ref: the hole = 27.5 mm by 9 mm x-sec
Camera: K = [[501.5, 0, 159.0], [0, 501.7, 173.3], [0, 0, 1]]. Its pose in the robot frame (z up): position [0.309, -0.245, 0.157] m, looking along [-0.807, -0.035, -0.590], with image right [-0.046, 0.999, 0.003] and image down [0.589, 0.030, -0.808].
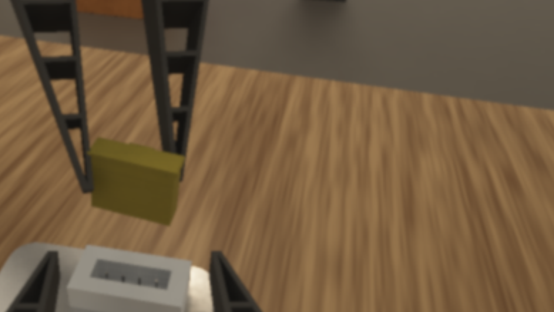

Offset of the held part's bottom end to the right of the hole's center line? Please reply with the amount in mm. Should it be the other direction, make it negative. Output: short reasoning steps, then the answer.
Lower end at [134, 208], hole at [131, 273]
Gap along the axis ≈ 24.6 mm
Pushed straight in, it lands at [136, 261]
Its miss has a component of 5.5 px right
Scale that way ≈ 2.82 px/mm
Offset = 5.5 / 2.82 = 2.0 mm
Final answer: 2.0

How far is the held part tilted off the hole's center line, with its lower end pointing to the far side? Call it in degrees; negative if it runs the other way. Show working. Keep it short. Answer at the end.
If it were straight, the held part would be seen about 50° from end-on
It's seen about 48° from end-on
Its rear end leans 50 - 48 = 2° to the near side, so its lower end points to the far side
Final answer: 2

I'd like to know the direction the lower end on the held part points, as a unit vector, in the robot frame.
[-0.04, -0.06, -1.00]

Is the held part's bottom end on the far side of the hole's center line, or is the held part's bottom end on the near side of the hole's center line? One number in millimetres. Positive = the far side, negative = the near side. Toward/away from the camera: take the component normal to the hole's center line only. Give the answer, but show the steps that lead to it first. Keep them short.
Lower end at [134, 208], hole at [131, 273]
Gap along the axis ≈ 24.6 mm
Pushed straight in, it lands at [136, 261]
Its miss has a component of 12.5 px to the far side
Scale that way ≈ 2.08 px/mm
Offset = 12.5 / 2.08 = 6.0 mm
Final answer: 6.0

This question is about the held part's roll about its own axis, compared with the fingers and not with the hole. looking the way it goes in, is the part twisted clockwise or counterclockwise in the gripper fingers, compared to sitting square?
clockwise

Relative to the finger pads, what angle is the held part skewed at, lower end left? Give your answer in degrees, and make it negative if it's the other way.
0

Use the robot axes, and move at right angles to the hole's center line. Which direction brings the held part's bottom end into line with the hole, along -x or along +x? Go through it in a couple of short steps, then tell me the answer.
Move right ≈ -1.9 mm, along [-0.12, 0.99, 0.00]
Move to the far side ≈ -6.0 mm, along [-0.99, -0.12, 0.00]
x: -1.9 × -0.12 + -6.0 × -0.99 = 6.2 mm
Final answer: +x

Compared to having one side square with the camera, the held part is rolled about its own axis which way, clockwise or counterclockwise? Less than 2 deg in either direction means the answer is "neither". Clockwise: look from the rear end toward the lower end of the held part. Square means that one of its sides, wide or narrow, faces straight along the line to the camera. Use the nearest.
Clockwise

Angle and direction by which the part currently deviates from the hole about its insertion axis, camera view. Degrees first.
5° clockwise

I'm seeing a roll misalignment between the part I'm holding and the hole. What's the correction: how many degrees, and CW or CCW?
5° CCW

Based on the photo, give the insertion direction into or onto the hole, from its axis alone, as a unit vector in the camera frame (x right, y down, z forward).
[0.00, 0.81, 0.59]

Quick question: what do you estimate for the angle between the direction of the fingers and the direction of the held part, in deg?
46

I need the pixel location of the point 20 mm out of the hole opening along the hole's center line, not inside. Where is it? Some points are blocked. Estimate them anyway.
[129, 231]

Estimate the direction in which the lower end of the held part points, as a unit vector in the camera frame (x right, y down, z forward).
[-0.06, 0.78, 0.62]

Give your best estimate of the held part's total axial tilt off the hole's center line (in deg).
4
